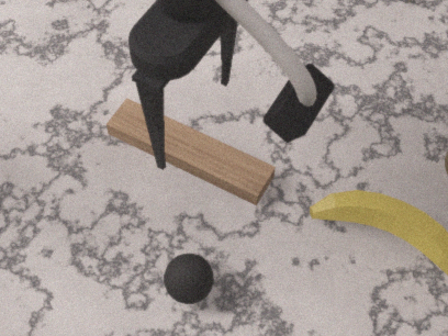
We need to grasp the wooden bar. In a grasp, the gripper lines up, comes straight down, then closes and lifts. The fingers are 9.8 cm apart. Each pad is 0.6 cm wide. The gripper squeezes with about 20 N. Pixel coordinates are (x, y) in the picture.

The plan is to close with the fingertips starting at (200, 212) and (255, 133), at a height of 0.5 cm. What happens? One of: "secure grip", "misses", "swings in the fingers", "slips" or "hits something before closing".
secure grip
